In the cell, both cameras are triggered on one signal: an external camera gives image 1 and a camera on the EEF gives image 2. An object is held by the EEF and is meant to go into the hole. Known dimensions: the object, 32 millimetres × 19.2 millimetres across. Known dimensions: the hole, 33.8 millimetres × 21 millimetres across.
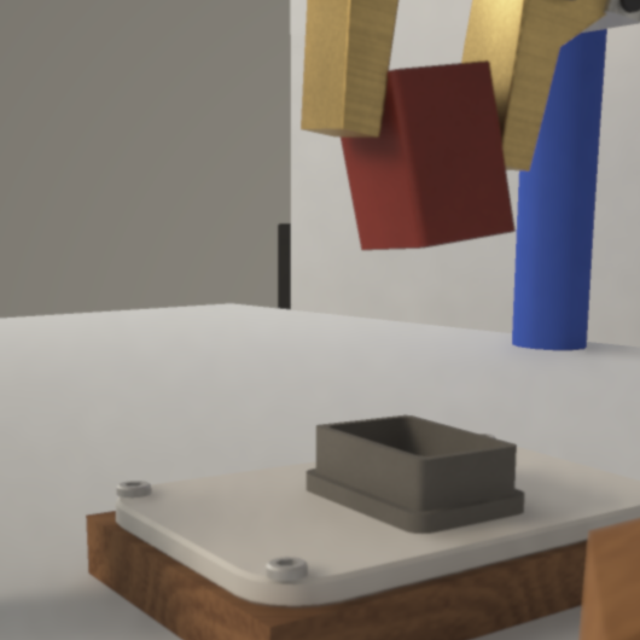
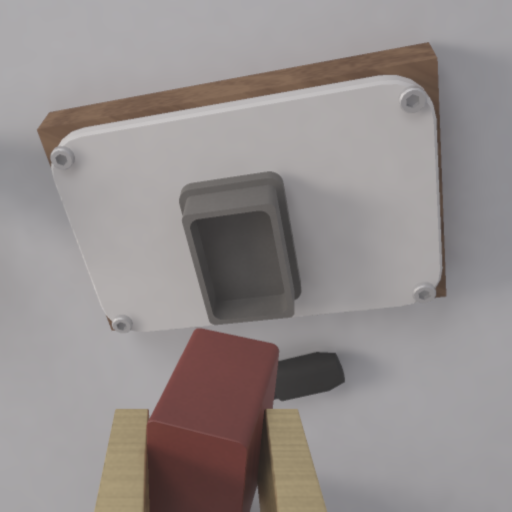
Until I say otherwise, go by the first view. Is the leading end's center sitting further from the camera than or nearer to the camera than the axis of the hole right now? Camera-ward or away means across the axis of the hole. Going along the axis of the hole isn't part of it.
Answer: Nearer
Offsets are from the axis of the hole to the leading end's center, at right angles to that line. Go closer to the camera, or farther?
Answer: Farther.
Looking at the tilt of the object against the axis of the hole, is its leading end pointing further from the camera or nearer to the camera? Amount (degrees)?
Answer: 1.1° further
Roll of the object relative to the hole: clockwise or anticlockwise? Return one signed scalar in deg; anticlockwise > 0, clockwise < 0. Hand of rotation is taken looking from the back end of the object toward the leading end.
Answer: -13.7
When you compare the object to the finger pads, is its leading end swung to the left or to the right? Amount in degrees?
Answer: 18.1° right
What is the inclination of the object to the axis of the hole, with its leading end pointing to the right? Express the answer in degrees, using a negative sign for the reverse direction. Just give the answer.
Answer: 11.3
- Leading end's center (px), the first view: x=435, y=241
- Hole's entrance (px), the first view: x=414, y=435
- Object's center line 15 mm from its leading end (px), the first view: x=421, y=160
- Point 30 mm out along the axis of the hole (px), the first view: x=417, y=285
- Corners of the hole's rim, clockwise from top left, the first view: x=323, y=425, x=406, y=416, x=508, y=444, x=423, y=457
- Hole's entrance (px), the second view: x=240, y=268
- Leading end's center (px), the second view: x=232, y=390
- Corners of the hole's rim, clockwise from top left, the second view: x=187, y=220, x=268, y=209, x=288, y=313, x=214, y=320
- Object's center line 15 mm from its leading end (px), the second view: x=214, y=437
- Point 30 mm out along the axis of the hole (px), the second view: x=232, y=343
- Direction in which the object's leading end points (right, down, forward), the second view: [0.31, -0.48, 0.82]
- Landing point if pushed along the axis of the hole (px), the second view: x=241, y=287
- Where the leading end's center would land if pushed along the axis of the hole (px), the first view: x=430, y=441
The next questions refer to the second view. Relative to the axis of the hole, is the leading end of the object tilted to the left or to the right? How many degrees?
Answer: 10.9° right
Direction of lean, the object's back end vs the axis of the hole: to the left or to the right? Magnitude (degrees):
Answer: 10.9° left
